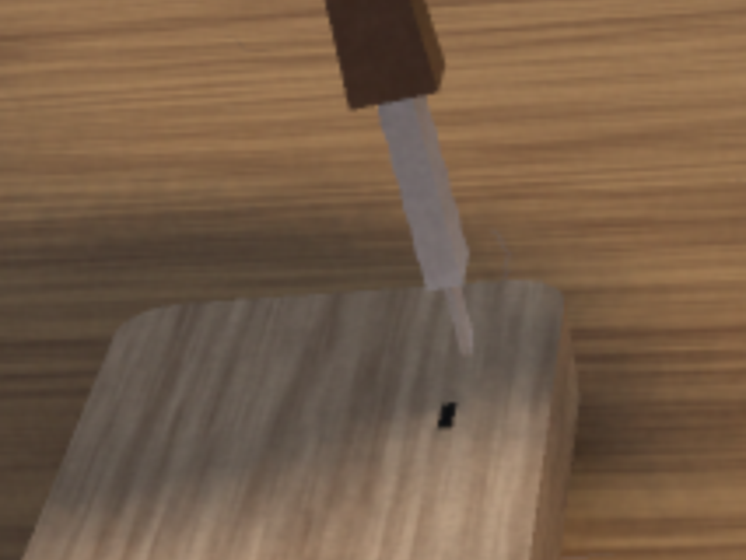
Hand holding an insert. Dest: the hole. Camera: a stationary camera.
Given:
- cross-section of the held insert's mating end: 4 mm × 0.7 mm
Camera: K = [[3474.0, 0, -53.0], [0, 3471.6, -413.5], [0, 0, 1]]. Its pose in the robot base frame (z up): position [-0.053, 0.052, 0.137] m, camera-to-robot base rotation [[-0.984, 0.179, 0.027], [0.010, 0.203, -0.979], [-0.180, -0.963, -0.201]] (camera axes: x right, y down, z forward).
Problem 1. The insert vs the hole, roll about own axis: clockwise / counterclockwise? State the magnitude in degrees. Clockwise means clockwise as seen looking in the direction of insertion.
Unclear from this view: somewhere between 26° clockwise and 7° counterclockwise. I'd look again from closer, or from another side.

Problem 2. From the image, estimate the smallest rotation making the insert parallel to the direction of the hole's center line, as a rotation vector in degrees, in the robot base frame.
[-5, -5, 0]

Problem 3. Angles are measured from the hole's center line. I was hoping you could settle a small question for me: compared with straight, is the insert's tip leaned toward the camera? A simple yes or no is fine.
Yes

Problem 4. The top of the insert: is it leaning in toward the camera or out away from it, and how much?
Out away from the camera, 4 degrees

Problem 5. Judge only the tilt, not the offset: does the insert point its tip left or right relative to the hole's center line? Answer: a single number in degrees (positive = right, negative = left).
6

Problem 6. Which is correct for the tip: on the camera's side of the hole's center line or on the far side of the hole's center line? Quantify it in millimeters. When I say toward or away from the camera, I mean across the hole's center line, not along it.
1 mm to the far side

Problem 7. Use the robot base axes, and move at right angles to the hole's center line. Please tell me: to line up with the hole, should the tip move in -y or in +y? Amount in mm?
1 mm +y

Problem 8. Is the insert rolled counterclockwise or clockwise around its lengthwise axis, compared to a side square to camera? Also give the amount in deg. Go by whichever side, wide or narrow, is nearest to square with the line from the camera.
Can't tell exactly from this view: probably between 17° clockwise and 17° counterclockwise. A closer look or another angle would help.

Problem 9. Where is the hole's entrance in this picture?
(446, 416)

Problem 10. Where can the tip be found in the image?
(468, 346)

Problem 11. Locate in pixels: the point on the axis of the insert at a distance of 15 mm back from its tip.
(421, 172)

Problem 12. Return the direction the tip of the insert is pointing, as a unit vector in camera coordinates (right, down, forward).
[0.27, 0.96, 0.11]

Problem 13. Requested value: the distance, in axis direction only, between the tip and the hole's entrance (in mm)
5

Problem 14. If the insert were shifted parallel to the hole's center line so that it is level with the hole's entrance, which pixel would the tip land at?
(477, 406)
